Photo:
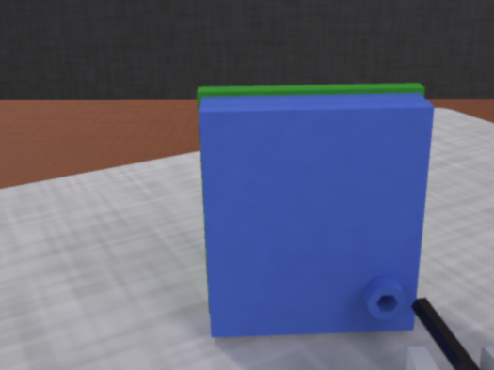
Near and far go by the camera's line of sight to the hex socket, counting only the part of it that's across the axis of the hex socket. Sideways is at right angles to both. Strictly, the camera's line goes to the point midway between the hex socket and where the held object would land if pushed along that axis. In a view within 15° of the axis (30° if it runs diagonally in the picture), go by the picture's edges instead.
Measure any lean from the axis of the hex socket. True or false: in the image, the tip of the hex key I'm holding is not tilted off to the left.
False

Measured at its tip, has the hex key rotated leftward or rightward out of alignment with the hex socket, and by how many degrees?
Leftward, 8°

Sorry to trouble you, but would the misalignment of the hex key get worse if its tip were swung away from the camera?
No

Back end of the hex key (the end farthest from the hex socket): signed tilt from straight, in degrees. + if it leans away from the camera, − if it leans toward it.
5°

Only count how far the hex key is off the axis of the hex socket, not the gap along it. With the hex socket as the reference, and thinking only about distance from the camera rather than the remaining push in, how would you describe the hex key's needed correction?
Closer to the camera

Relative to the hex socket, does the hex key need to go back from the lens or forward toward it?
Forward toward the lens, 4 mm.

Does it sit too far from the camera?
Yes.

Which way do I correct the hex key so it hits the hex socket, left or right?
left
